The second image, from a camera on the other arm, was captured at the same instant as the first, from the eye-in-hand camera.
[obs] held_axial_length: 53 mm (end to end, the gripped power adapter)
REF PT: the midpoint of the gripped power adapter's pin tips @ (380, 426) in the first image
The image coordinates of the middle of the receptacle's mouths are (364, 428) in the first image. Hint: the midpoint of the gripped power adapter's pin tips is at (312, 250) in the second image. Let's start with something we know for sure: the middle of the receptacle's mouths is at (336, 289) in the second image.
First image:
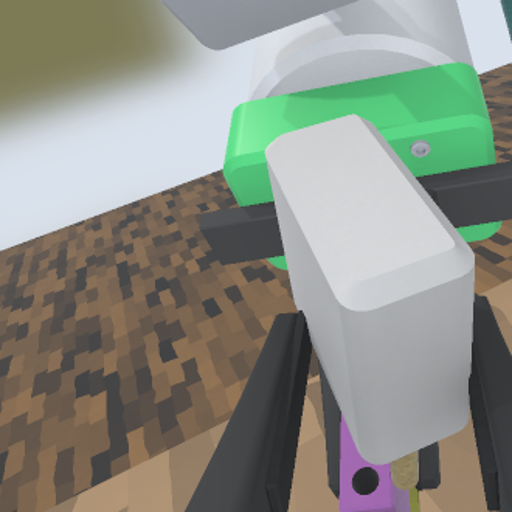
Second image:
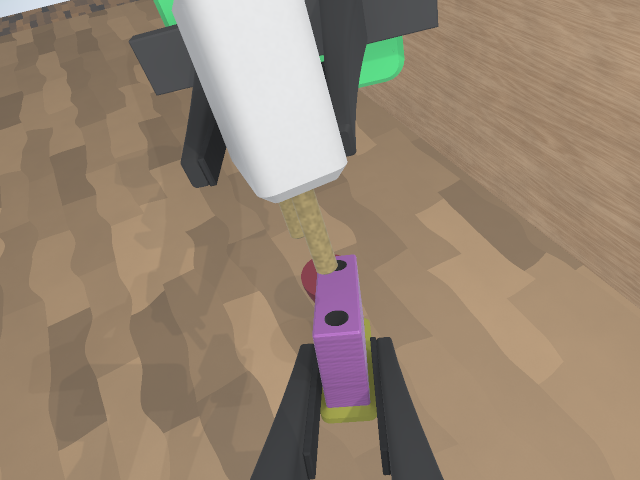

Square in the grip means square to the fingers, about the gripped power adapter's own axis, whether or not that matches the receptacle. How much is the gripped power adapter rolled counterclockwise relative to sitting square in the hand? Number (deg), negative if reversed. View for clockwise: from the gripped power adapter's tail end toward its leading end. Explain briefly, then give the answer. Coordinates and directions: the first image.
Across its leading end, its midline runs from (369, 431) to (392, 421)
Square in the fingers, that would run from (368, 427) to (393, 425)
So it's rolled about 22° counterclockwise
So: 22
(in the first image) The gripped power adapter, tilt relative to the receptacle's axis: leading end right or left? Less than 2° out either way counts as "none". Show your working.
Leading end at (380, 426)
50 mm back along its center line: (358, 201)
If it were straight, that would be at (303, 207)
The difference has a component of 52.8 px right
At about 8.06 px/mm, that's 52.8 / 8.06 = 6.6 mm
Its tail end leans asin(6.6 / 50) = 8° that way, so its leading end points left
So: Left
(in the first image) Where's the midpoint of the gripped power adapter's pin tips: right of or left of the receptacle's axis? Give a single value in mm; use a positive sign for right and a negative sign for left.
2.7
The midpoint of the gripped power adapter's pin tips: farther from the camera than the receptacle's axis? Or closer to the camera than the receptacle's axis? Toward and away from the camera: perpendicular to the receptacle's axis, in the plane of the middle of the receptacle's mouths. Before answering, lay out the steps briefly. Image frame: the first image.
The first image: leading end at (380, 426), receptacle at (364, 428)
The second image: leading end at (312, 250), receptacle at (336, 289)
Let g be the gap along the axis, d the offset away from the first image's camera, and s the offset to the right in the first image
s ≈ 2.7 mm
In the first image it looks -0.8 mm out along the axis: 0.54 g + 0.84 d - 0.02 s = -0.8
In the second image it looks 8.9 mm out along the axis: 0.82 g - 0.56 d - 0.12 s = 8.9
Solving: g = 7.4 mm, d = -5.6 mm
So: Closer
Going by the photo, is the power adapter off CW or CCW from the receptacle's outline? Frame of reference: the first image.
It's off 22° CCW.
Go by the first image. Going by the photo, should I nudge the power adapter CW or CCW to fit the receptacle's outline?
Nudge it 22° CW.
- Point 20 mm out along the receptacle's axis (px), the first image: (339, 361)
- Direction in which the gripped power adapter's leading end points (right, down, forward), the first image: [0.07, 0.81, 0.59]
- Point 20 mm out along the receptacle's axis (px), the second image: (323, 203)
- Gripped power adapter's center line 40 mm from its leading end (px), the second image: (245, 56)
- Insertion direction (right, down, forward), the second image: [0.14, 0.87, 0.48]
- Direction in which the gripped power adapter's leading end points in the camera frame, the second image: [0.28, 0.84, 0.46]
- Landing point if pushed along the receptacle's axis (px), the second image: (317, 279)
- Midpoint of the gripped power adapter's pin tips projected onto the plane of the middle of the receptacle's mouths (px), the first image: (389, 449)
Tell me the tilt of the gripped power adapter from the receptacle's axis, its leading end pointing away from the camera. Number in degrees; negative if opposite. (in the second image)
-1
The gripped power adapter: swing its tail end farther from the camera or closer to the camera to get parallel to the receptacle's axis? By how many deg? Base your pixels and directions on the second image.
Closer, 1°
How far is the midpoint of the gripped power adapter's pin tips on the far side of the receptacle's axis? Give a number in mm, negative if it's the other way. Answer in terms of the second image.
5.0
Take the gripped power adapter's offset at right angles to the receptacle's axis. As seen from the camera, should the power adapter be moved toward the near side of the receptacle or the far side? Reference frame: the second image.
near
